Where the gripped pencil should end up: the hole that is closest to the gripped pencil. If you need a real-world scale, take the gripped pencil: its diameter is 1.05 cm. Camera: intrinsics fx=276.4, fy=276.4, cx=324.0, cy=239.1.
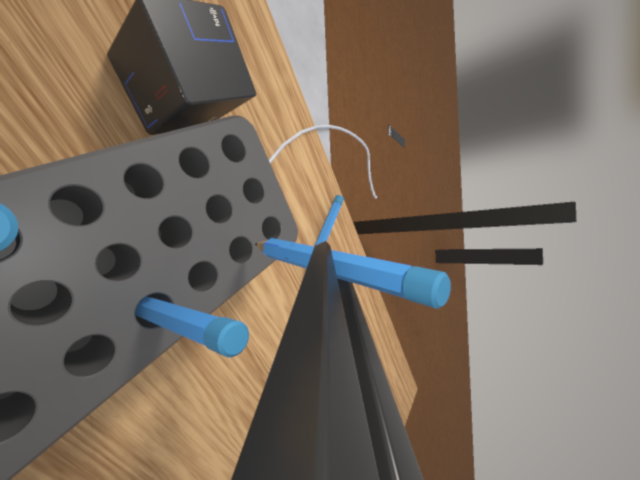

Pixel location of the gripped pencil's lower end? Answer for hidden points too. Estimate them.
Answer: (255, 244)
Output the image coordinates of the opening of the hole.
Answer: (241, 249)
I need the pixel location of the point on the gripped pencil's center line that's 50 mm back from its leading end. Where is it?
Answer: (312, 258)
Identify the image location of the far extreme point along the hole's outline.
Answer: (253, 249)
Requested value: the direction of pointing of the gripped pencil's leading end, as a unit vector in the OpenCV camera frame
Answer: [-0.67, -0.11, 0.73]
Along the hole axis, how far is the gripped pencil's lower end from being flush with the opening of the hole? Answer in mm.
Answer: 9.5 mm
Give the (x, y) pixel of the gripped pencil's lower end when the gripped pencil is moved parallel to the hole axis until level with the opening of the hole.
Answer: (245, 244)
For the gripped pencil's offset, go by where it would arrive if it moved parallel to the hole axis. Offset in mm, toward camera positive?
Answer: -2.8 mm
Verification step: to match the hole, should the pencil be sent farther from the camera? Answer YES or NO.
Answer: NO
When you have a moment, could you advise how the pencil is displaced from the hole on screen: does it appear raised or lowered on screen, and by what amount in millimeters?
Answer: Raised, 3.0 mm
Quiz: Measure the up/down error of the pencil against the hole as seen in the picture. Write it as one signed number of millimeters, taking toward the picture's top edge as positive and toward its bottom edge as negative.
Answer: +3.0 mm
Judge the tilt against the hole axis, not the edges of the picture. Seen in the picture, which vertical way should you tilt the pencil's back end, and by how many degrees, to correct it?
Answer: Up, 8°
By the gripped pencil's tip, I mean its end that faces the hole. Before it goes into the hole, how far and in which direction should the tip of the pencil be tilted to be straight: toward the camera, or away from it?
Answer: 7° toward the camera
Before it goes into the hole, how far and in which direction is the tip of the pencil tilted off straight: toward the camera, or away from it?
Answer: 7° away from the camera
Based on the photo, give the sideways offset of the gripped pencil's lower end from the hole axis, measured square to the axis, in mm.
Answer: 4.1 mm
